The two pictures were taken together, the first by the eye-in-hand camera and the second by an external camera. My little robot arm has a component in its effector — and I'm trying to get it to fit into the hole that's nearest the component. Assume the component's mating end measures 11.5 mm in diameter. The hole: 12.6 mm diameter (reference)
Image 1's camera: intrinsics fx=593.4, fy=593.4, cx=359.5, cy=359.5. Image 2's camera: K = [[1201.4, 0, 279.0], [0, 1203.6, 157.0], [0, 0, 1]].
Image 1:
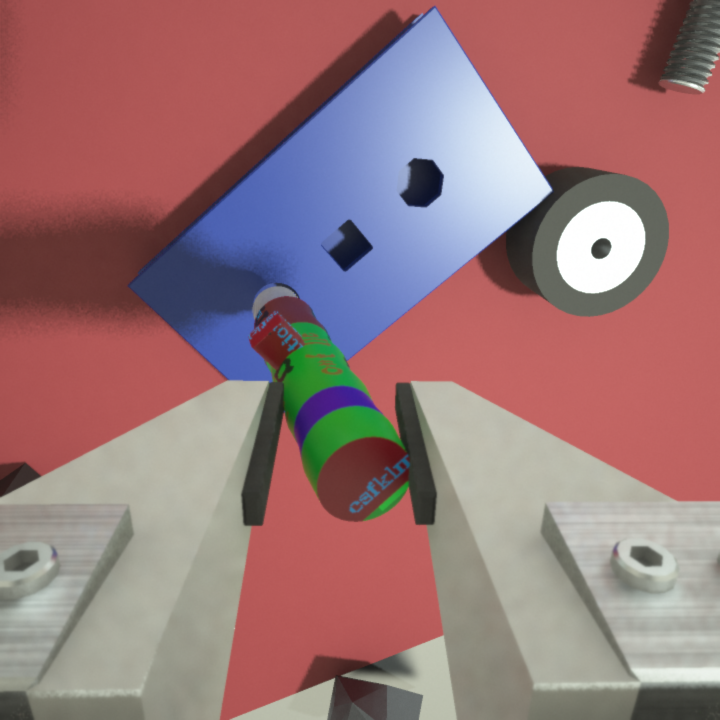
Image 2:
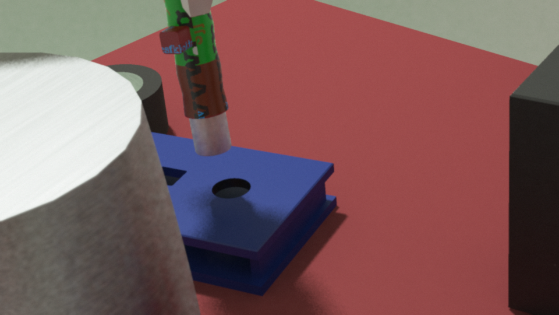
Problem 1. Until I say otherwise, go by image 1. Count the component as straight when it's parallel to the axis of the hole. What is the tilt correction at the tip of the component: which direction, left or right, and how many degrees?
Right, 8°
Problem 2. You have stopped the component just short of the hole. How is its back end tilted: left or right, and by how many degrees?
Right, 8°
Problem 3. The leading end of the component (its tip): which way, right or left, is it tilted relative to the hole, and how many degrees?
Left, 8°
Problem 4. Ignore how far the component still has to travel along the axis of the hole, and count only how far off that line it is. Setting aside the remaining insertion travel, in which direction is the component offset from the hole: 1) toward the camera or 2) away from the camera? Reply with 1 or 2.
1
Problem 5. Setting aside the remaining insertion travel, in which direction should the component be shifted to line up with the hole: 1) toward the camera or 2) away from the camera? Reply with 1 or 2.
2
